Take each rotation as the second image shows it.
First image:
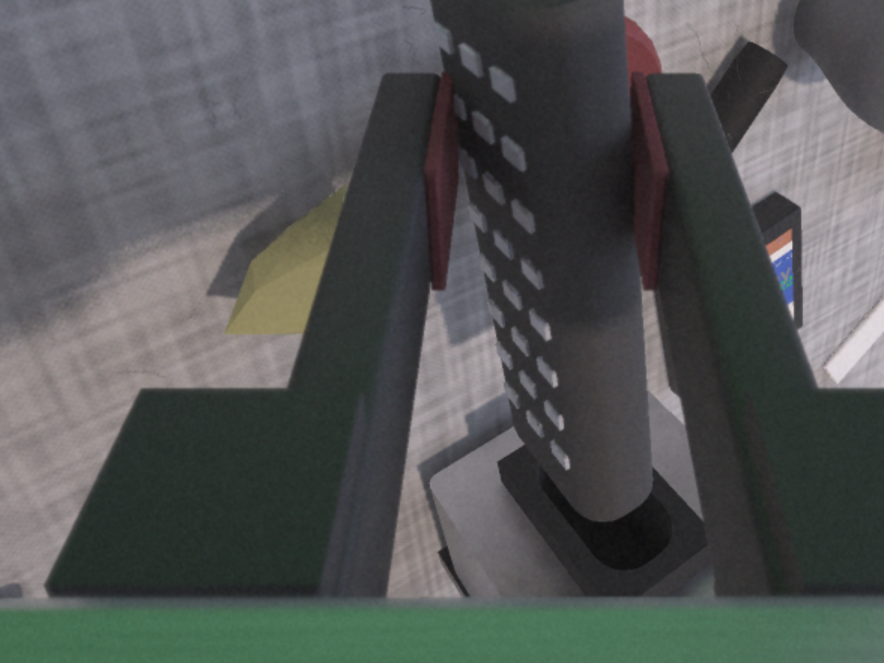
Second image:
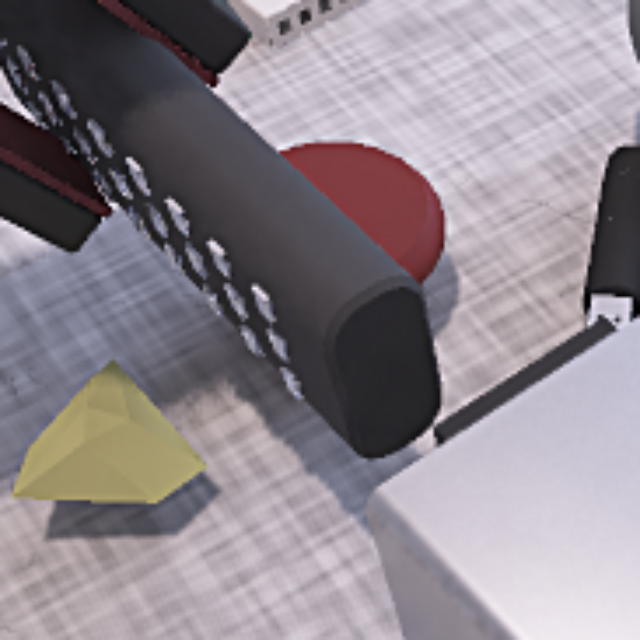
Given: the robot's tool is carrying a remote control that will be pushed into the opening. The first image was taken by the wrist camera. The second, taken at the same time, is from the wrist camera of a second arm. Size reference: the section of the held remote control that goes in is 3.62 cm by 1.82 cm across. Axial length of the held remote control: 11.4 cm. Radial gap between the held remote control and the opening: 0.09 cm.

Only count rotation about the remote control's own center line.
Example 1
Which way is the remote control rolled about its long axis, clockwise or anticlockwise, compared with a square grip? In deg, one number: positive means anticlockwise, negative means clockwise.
-32
